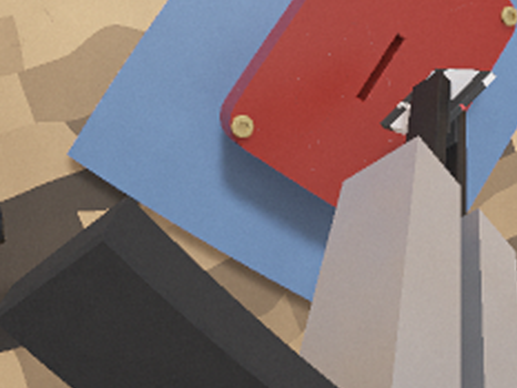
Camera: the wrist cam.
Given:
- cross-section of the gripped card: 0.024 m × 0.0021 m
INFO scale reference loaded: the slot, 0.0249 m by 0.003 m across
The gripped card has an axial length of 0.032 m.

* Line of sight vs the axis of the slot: 22°
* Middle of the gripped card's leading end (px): [409, 97]

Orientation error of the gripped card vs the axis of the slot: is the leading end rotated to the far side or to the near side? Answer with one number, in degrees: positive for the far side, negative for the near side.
0

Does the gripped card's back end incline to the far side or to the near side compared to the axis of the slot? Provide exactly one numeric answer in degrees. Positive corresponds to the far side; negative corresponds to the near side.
0

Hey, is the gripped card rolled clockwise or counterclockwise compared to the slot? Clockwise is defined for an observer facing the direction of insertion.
Clockwise

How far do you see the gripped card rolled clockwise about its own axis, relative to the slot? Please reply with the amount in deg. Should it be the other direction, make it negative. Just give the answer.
14
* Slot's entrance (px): [381, 67]
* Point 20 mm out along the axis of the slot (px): [406, 69]
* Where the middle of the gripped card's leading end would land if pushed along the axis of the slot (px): [376, 92]

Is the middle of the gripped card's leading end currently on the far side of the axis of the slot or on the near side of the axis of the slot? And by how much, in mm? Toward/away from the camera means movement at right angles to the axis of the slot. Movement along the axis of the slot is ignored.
0.7 mm to the near side

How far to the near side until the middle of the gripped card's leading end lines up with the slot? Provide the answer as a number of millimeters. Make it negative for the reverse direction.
-0.7
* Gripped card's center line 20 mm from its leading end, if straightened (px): [441, 102]
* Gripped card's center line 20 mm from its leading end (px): [441, 102]
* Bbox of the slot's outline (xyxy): [357, 34, 404, 102]
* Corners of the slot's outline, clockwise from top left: [397, 34], [404, 39], [364, 102], [357, 96]
